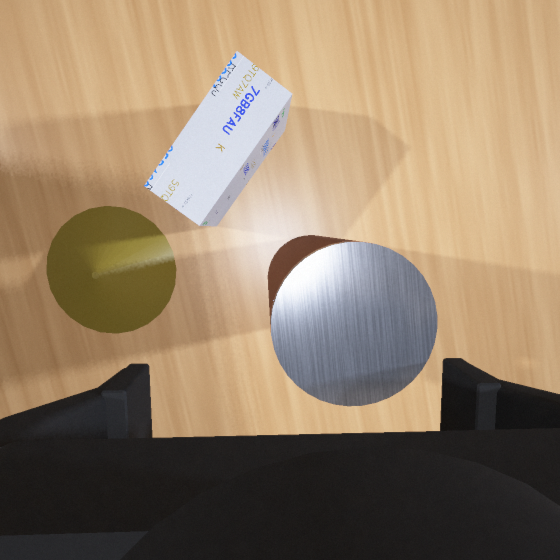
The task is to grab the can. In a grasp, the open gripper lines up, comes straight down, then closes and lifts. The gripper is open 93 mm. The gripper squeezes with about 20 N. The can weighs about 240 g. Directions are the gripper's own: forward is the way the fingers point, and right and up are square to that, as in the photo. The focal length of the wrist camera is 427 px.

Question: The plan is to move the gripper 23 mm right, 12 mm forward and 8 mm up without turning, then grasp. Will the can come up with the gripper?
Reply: Yes.
